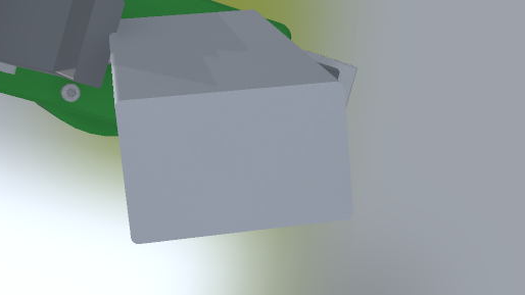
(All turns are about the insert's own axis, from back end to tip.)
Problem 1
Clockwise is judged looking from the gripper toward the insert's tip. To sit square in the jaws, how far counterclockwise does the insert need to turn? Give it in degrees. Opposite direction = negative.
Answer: 23
